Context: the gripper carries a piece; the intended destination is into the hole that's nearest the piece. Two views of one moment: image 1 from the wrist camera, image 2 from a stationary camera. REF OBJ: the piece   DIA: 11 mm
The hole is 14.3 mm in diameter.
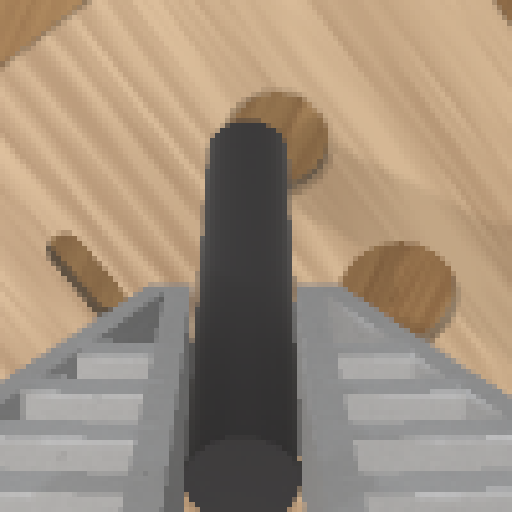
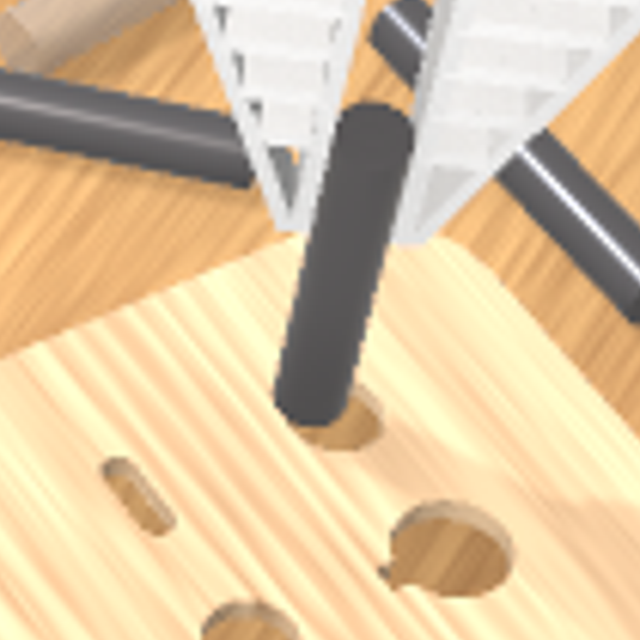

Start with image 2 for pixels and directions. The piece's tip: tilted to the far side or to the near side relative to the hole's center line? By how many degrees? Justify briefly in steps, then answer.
If it were straight, the piece would be seen about 41° from end-on
It's seen about 32° from end-on
Its back end leans 41 - 32 = 9° to the near side, so its tip points to the far side
=> Far side, 9°
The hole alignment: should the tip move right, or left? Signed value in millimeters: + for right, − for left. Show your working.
Tip at (310, 395), hole at (336, 409)
Gap along the axis ≈ 3.3 mm
Pushed straight in, it lands at (307, 409)
Its miss has a component of 28.5 px left
Scale that way ≈ 6.98 px/mm
Offset = 28.5 / 6.98 = 4.1 mm
=> 4.1
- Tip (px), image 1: (247, 155)
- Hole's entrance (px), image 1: (277, 144)
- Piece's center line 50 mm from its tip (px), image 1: (244, 377)
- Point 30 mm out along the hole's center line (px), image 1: (279, 220)
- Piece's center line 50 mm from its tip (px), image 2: (356, 204)
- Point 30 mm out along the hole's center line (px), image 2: (365, 270)
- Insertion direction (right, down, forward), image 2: [-0.02, 0.60, 0.80]
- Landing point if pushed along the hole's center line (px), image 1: (247, 148)
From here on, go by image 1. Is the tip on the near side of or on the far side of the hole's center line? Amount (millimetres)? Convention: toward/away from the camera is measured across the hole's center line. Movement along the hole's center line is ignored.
Far side, 0.7 mm
